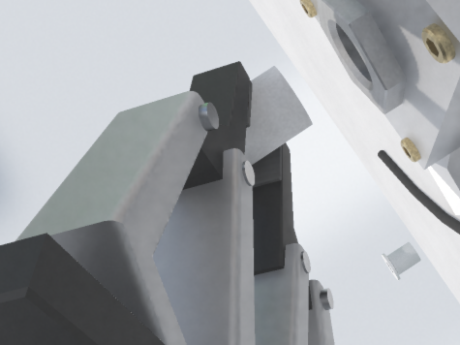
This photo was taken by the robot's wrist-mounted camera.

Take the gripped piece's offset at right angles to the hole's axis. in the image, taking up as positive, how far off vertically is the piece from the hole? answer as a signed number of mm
-1.0 mm
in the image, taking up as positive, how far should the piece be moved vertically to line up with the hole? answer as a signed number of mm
+1.0 mm
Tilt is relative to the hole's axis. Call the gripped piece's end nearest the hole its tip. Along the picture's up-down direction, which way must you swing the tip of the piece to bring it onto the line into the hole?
Downward
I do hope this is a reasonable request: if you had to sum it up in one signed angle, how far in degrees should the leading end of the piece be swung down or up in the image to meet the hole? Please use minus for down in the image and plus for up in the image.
-2°
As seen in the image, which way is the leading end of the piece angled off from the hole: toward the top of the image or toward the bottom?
top
